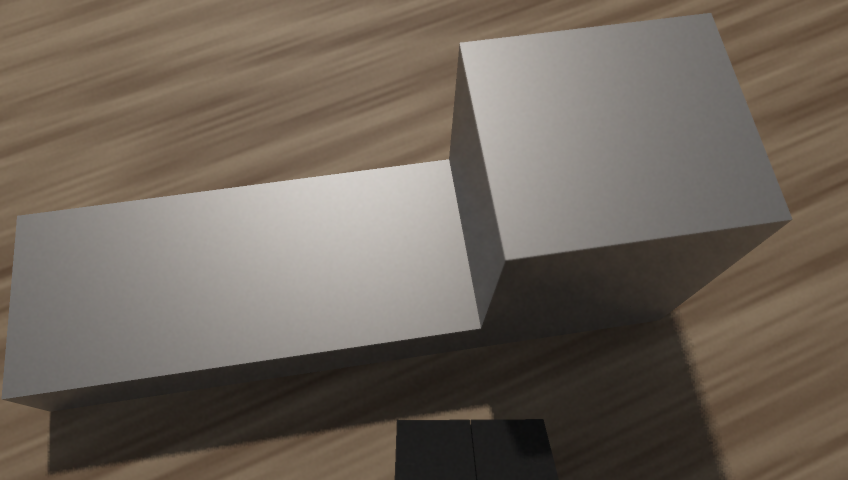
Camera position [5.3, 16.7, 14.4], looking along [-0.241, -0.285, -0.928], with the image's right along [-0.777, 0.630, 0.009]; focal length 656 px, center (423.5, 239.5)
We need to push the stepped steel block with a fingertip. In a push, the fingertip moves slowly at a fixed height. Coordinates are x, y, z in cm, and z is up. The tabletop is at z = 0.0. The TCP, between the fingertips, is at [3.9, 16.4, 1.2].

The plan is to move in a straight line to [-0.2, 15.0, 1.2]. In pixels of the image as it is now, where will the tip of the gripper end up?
[572, 263]

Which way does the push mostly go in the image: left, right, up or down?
up

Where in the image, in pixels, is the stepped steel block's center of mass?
[437, 238]

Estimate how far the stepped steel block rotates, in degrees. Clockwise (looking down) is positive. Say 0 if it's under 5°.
-14

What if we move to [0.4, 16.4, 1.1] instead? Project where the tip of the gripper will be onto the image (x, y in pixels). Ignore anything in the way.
[597, 330]

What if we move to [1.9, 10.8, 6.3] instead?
[353, 28]
